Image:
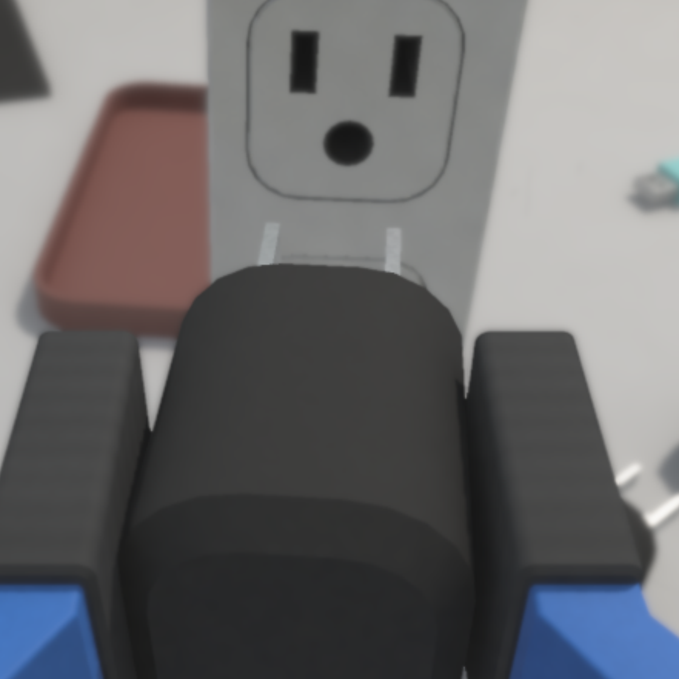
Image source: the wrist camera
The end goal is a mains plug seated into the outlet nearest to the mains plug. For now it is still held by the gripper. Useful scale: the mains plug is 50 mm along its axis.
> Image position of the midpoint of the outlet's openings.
(351, 102)
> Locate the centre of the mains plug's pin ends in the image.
(332, 287)
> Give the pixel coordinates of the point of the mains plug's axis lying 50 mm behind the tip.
(291, 673)
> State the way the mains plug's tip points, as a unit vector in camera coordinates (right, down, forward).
[0.08, -0.66, 0.75]
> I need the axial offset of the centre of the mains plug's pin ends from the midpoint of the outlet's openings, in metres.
0.032 m
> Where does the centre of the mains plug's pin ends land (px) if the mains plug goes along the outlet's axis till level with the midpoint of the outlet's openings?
(327, 142)
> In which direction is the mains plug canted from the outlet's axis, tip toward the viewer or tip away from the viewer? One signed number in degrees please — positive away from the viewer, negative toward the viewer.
1
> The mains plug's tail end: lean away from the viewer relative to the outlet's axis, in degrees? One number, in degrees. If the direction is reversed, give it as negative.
-1
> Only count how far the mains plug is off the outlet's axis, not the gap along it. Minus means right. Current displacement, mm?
3 mm
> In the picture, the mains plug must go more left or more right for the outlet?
More right
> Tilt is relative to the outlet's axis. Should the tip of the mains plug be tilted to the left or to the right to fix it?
The tip should be tilted to the left.
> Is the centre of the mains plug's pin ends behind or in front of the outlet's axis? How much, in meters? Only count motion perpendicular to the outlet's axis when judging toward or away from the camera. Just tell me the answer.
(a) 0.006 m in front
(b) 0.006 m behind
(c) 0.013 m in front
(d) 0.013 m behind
b
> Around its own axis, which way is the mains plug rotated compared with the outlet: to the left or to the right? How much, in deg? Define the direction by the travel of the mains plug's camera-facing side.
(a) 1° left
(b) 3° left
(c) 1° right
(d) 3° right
b
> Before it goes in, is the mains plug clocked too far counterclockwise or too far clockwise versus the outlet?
counterclockwise
